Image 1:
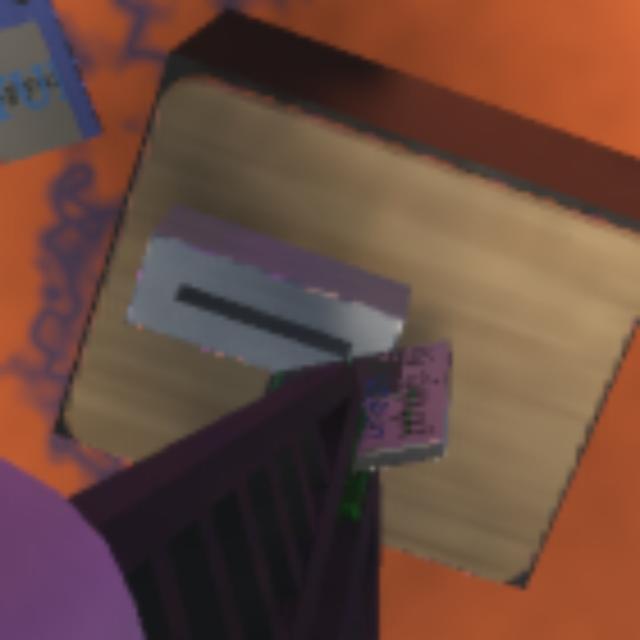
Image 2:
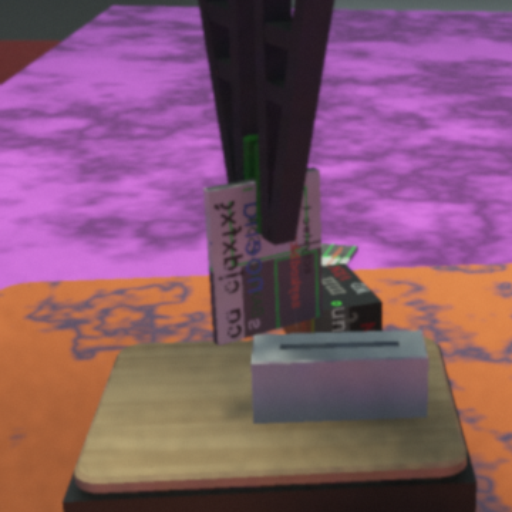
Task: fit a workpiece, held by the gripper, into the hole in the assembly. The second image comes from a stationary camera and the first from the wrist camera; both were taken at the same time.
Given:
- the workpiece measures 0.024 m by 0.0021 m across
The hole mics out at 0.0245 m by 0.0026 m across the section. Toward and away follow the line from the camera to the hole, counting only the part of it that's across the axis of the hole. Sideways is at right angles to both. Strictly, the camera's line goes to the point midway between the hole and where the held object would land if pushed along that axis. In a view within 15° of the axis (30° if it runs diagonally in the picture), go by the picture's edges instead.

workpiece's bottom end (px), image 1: (361, 363)
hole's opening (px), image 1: (264, 321)
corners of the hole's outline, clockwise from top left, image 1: (179, 282), (353, 342), (347, 359), (174, 299)
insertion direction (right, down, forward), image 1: [0.00, -0.29, 0.96]
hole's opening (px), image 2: (339, 345)
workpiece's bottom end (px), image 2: (269, 329)
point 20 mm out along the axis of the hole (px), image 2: (339, 254)
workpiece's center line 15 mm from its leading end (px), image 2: (266, 260)
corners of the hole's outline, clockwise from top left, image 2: (279, 344), (398, 340), (399, 346), (279, 349)
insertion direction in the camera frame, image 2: [-0.03, 0.94, 0.34]
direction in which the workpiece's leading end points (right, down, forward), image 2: [-0.02, 0.93, 0.36]
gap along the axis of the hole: 4.4 mm
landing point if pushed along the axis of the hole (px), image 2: (270, 348)
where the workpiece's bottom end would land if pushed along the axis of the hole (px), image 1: (364, 350)
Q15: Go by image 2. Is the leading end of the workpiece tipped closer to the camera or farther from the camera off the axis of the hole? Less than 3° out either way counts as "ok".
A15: ok
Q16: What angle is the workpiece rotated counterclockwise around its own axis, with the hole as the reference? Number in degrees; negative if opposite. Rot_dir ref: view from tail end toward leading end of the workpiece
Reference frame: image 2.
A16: 31
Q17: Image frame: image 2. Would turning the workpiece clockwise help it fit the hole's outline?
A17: Yes.
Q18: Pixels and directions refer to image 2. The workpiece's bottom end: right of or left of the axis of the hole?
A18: left
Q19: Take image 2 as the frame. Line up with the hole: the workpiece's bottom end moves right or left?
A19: right
